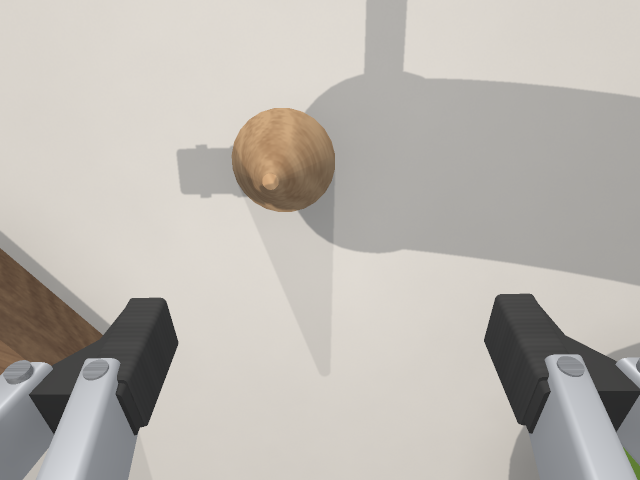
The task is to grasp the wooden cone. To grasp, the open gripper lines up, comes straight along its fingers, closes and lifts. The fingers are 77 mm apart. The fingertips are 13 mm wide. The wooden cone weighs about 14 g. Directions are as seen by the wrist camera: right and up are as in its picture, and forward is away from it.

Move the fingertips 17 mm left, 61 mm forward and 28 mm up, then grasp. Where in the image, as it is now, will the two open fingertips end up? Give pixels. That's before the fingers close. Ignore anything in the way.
(184, 220) and (382, 217)

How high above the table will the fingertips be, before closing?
18 mm

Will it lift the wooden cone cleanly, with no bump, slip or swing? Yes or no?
No

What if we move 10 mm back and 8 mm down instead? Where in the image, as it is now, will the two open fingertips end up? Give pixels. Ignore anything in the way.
(157, 368) and (507, 366)

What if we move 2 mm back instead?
(170, 323) and (492, 320)

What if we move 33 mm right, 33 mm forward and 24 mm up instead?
(309, 228) and (548, 225)

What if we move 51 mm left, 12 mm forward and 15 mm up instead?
(3, 259) and (283, 256)

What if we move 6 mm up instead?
(173, 297) and (488, 294)

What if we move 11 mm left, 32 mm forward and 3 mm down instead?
(173, 311) and (414, 309)
